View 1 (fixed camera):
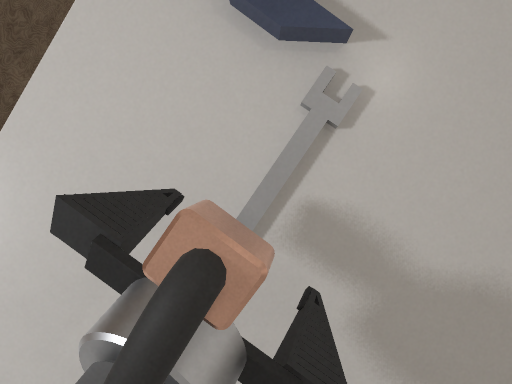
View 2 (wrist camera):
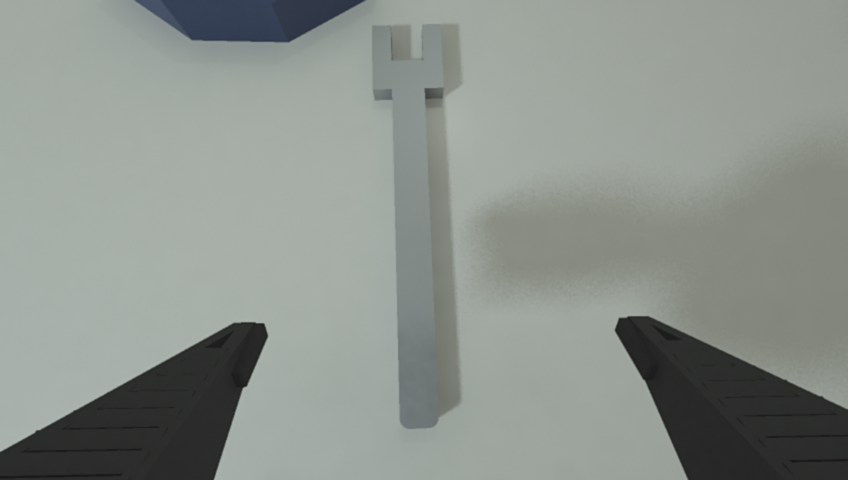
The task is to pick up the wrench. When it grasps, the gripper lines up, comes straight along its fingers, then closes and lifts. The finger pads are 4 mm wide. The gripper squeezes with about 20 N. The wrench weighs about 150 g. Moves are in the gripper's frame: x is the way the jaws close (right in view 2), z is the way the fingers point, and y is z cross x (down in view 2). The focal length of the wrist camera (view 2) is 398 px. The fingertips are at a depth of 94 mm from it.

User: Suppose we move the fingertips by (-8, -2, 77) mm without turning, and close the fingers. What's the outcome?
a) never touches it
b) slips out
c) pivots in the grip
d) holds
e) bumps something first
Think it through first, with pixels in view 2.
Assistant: Open fingertips: (307, 185) and (514, 182)
Their height above the table: 6 mm
Way in: clear.
The fingers overlap it by 5 mm from their tips.
Width at the pads: 13 mm
Once gripped, the pads press on it head-on.
Weight: about 150 g
Center of mass: (411, 188)
The pads can hold that.
Answer: d

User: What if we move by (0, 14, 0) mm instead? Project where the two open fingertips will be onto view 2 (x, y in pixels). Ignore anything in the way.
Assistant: (279, 369) and (601, 363)

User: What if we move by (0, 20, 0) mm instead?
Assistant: (283, 383) and (596, 378)

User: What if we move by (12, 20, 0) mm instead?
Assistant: (328, 383) and (640, 378)
